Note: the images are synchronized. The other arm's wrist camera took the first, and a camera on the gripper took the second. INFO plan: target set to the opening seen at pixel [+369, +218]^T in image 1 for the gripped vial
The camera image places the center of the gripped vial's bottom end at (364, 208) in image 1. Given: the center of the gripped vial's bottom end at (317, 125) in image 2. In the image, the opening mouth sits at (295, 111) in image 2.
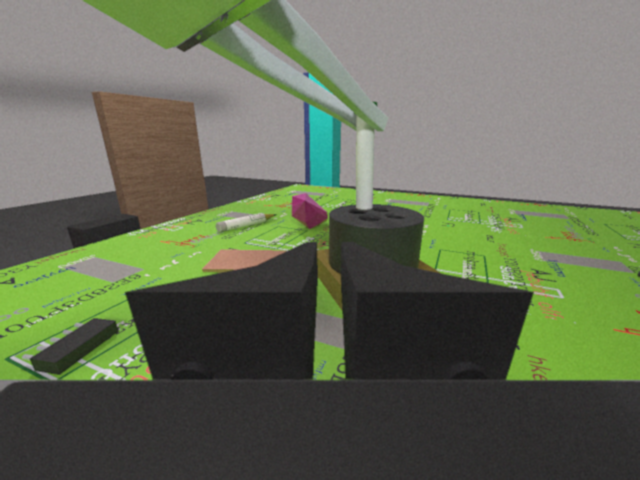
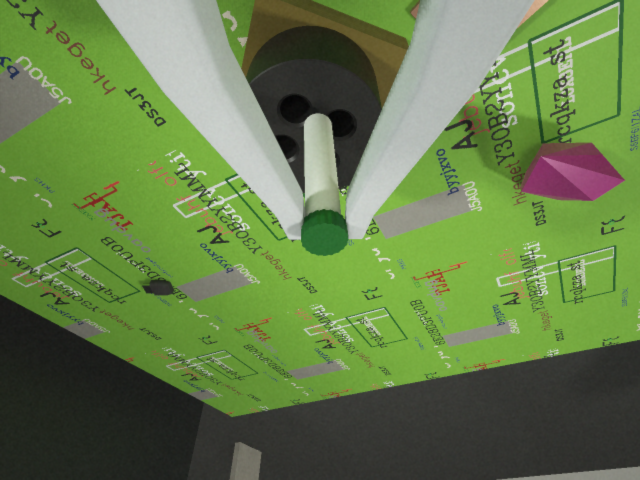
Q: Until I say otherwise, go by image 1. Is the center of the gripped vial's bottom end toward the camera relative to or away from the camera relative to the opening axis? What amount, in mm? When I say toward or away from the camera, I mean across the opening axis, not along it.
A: away, 11.4 mm

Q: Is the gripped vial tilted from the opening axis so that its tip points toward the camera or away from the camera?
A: toward

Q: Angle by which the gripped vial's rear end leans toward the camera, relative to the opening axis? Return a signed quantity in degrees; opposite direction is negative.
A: -2

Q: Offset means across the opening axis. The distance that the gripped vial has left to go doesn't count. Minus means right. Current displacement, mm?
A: 5.1 mm

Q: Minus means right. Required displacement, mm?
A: -5.1 mm

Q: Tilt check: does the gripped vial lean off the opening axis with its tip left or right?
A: right

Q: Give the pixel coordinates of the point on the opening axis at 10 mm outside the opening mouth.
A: (370, 206)

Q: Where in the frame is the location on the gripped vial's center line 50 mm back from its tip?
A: (365, 145)

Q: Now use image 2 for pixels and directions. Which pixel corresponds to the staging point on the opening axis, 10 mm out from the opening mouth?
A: (293, 121)

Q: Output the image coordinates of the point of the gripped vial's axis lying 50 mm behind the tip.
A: (321, 188)

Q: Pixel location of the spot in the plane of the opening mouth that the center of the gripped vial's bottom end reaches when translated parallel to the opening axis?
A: (318, 119)

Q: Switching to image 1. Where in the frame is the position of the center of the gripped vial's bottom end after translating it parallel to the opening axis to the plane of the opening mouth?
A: (363, 214)
